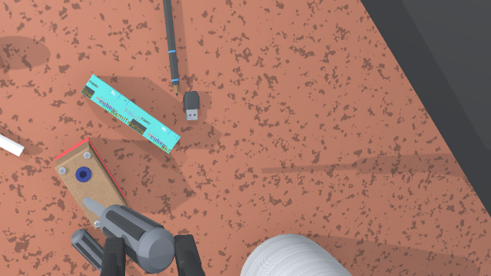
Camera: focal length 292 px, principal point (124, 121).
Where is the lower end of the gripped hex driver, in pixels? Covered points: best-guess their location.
(86, 201)
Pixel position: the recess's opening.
(83, 174)
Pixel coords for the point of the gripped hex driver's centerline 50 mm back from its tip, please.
(112, 219)
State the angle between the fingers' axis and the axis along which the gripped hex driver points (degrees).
31 deg
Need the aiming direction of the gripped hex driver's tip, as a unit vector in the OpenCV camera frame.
[-0.41, 0.04, 0.91]
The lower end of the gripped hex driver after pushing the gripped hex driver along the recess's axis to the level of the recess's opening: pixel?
(85, 177)
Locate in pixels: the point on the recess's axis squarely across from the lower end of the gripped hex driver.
(84, 197)
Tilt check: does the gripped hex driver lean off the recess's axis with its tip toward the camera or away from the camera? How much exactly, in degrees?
away, 8 deg
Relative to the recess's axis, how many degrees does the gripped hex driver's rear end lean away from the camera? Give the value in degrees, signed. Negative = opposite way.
-8
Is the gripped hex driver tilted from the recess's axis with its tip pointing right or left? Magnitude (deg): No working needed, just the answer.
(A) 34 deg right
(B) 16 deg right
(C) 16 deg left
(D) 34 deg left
C
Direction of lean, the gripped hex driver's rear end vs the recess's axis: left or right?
right
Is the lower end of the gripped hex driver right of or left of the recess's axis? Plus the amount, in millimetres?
right, 2 mm
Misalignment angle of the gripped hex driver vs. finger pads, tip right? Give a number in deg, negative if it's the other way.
-28
